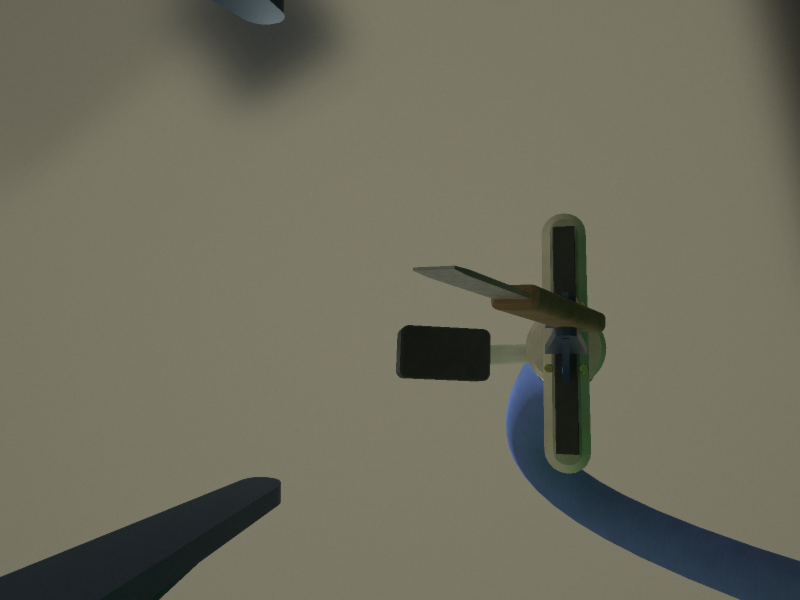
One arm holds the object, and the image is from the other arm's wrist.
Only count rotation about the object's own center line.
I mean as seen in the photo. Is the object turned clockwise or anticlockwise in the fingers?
clockwise
